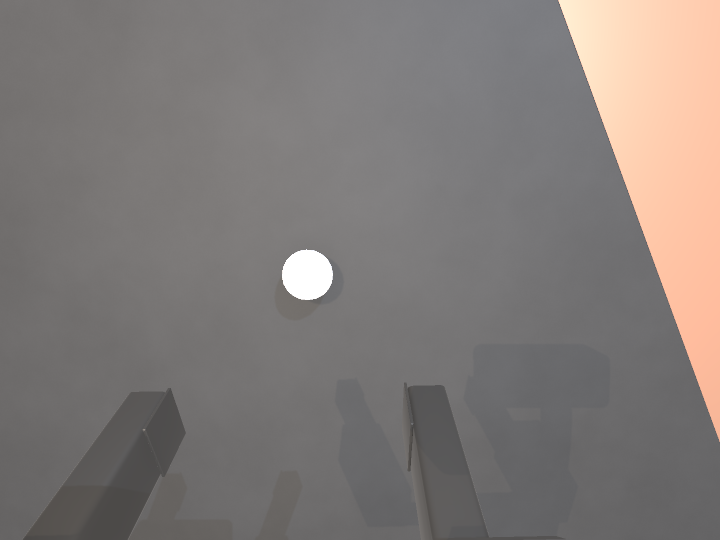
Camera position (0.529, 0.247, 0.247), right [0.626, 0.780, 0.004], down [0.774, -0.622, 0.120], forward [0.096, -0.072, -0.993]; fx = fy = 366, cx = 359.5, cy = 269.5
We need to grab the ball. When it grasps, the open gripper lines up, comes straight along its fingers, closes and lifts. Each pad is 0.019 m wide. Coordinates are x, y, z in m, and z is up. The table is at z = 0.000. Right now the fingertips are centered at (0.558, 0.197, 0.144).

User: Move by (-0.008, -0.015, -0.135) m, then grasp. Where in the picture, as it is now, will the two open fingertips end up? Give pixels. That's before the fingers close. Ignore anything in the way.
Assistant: (253, 313) and (353, 311)

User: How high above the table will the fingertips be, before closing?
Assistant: 0.009 m

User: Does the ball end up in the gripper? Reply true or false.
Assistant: false
